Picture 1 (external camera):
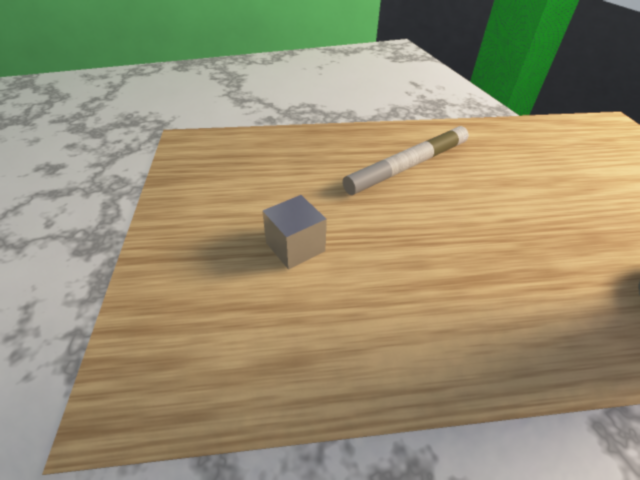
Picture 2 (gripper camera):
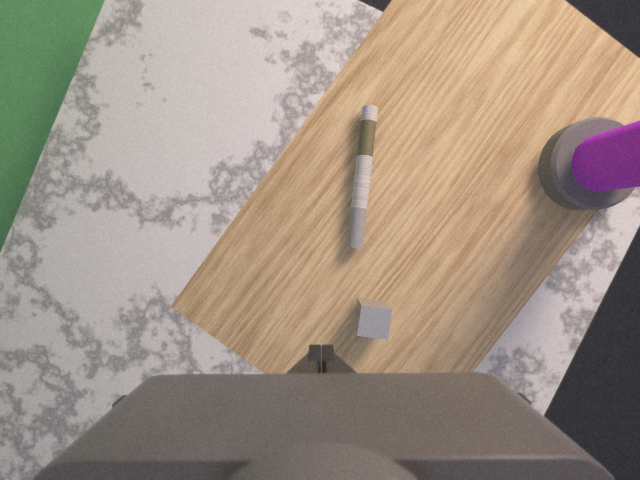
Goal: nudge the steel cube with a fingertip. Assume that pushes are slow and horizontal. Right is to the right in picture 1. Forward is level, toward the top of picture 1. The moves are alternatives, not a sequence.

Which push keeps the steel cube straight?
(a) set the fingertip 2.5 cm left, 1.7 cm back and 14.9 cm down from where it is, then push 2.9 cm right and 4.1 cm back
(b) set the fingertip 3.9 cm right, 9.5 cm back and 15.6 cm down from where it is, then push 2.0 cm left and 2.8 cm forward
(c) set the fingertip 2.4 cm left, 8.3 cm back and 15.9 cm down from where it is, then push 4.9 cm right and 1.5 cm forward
(b)
